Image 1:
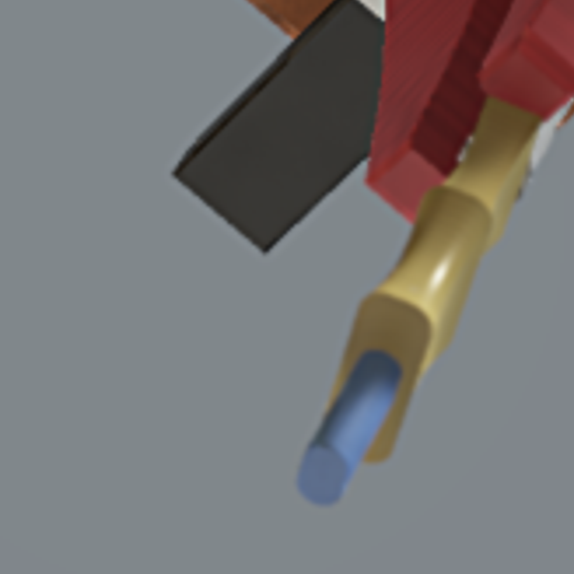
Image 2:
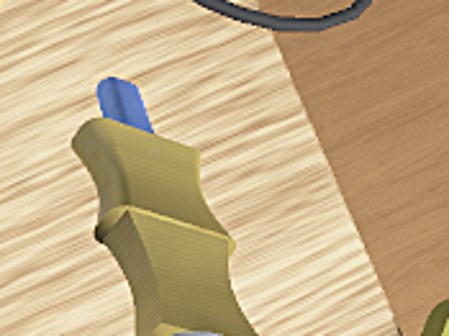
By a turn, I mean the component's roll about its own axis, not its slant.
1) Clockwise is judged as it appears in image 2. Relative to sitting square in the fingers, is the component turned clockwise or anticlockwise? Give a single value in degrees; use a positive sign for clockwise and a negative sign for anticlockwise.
+24
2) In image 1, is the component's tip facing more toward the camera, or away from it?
Toward
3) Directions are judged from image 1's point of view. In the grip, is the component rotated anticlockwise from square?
Yes
